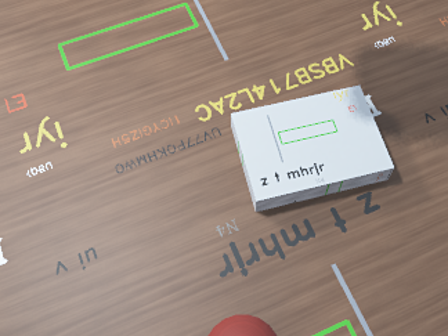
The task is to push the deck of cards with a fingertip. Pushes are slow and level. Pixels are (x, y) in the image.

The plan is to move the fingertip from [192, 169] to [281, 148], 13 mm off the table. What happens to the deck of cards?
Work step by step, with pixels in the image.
In the image, it goes mostly right.
The center of mass is at [309, 146].
The push's line passes through the center of mass.
Pushing right, through the center of mass, slides it with almost no turn.
Answer: It slides along with almost no turn.
